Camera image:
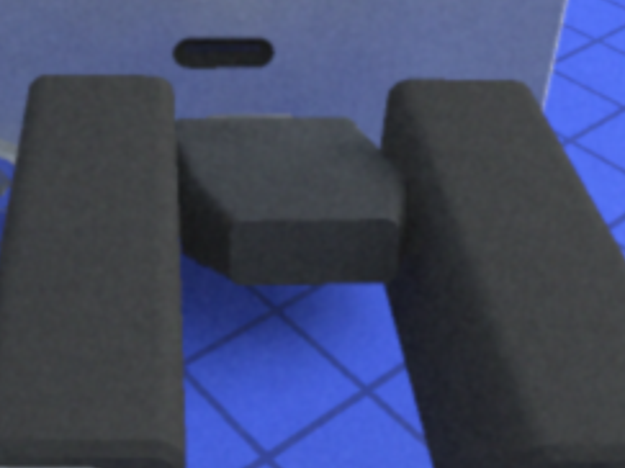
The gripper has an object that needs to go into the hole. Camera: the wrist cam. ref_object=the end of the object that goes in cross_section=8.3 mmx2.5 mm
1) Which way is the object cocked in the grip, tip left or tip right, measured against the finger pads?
left
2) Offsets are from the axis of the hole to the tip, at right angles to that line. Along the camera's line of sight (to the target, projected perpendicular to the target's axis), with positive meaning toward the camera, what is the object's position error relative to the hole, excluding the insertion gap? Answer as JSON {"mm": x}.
{"mm": -2.1}
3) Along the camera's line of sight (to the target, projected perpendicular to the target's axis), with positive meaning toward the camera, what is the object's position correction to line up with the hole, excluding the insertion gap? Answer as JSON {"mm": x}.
{"mm": 2.1}
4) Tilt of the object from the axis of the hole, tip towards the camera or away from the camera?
away
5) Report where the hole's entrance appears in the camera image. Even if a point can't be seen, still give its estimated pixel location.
(223, 53)
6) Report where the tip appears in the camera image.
(248, 128)
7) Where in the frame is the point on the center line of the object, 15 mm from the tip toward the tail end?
(277, 183)
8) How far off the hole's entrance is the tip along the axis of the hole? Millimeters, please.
8.7 mm
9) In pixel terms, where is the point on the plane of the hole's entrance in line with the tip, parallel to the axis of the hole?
(237, 71)
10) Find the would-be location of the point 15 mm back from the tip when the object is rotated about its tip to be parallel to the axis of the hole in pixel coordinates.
(273, 255)
